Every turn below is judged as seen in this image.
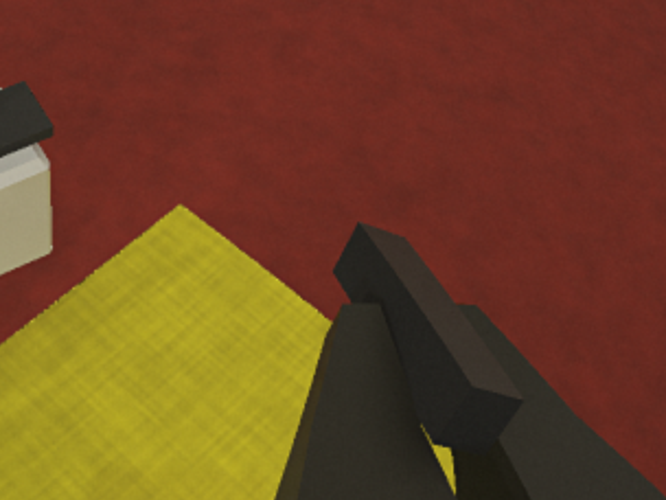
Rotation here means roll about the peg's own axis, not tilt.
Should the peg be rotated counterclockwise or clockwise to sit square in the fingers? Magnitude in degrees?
counterclockwise, 16°
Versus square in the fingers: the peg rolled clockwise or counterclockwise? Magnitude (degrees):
clockwise, 16°
